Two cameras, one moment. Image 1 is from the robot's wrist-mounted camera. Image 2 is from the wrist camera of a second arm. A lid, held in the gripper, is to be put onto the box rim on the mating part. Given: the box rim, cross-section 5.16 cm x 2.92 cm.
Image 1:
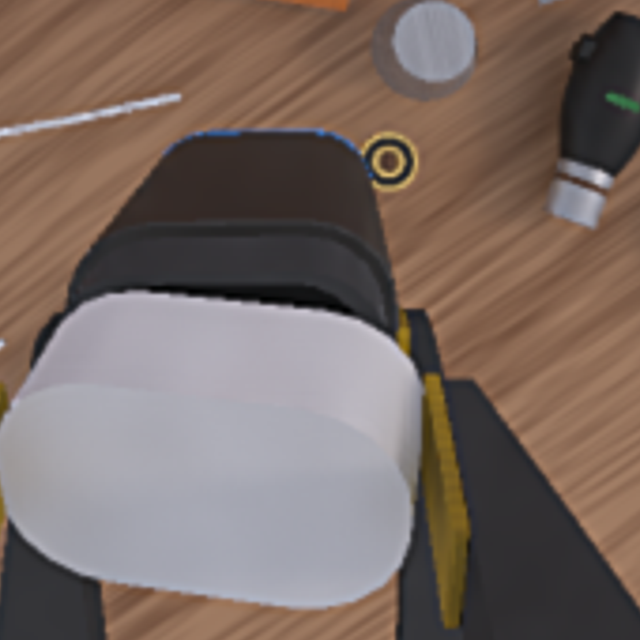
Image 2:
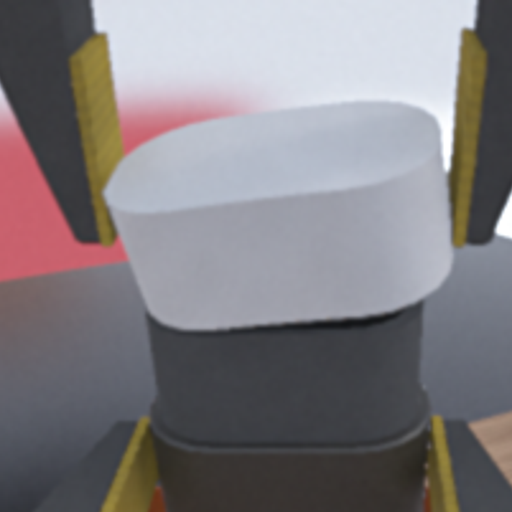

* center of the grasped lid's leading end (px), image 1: (232, 399)
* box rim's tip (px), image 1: (218, 366)
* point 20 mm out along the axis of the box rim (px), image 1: (206, 417)
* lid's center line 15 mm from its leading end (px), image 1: (209, 462)
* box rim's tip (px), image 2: (283, 298)
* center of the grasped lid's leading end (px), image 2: (295, 265)
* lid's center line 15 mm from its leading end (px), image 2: (278, 193)
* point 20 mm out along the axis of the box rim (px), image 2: (279, 196)
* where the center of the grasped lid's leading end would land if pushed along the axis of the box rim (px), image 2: (296, 304)
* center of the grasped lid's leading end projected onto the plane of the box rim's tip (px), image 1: (236, 380)
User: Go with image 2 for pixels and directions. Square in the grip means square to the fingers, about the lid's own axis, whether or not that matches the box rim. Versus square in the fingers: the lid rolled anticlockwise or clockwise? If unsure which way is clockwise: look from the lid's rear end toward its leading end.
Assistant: clockwise
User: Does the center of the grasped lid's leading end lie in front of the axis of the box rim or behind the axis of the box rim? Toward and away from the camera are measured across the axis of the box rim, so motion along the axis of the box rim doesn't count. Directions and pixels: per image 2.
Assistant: in front
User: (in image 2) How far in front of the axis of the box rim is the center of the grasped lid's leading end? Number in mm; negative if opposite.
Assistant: 2.6
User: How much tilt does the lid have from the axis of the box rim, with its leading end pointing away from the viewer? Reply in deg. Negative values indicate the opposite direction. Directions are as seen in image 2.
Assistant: 11.7
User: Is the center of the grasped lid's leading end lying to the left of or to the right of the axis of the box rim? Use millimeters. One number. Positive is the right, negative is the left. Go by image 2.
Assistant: 2.3
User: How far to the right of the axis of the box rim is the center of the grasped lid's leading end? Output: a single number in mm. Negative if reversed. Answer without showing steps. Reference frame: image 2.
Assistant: 2.3
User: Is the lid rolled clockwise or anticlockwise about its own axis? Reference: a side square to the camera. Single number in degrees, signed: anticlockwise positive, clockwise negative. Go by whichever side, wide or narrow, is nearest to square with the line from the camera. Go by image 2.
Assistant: -13.5
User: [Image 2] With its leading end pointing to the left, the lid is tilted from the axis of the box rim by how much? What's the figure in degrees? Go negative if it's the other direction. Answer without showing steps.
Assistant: -9.1
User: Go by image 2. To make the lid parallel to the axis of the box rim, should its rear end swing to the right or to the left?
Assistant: right
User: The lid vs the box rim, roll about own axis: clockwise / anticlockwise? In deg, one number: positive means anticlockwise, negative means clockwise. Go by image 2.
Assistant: -4.0
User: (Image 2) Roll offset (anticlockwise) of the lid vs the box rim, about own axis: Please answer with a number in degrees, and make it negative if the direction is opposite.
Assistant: -4.0
